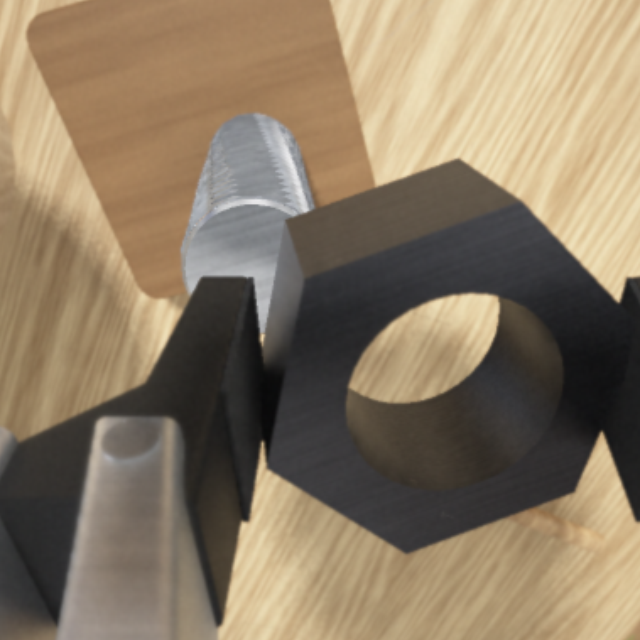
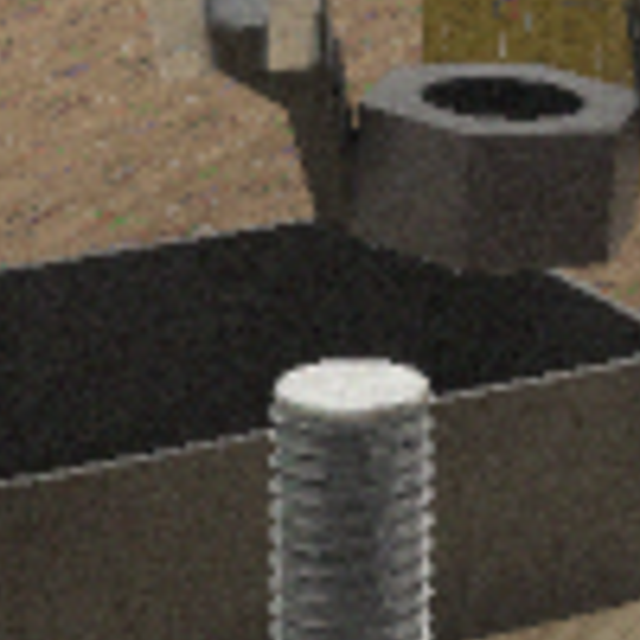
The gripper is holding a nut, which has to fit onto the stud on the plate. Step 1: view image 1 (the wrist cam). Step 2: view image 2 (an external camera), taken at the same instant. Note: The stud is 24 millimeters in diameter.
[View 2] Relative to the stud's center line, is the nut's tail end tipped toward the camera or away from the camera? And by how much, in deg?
1° away

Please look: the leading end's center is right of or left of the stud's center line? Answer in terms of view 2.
right

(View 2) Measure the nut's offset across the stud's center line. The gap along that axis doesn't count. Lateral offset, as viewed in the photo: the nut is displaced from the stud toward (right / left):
Right

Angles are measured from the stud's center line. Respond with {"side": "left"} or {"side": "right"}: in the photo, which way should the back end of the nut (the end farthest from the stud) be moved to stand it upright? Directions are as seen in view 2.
{"side": "left"}

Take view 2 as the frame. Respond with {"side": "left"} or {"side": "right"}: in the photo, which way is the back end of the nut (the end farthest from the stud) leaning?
{"side": "right"}

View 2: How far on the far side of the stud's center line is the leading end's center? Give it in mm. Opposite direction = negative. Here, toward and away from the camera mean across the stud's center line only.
0
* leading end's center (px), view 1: [411, 323]
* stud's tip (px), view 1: [255, 271]
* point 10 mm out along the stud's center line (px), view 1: [255, 296]
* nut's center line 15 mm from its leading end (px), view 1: [443, 376]
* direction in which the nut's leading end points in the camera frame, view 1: [-0.19, -0.48, 0.86]
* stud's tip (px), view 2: [351, 384]
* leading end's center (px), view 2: [494, 231]
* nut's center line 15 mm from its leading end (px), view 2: [500, 133]
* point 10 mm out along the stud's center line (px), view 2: [351, 320]
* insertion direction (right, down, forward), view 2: [-0.03, 0.98, 0.20]
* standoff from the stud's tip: 23 mm
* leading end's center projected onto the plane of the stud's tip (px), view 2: [492, 382]
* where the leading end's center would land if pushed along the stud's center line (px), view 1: [383, 263]

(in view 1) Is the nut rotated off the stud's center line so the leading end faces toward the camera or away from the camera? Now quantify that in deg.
0°

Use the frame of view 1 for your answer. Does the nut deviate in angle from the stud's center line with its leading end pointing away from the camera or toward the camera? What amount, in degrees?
0°
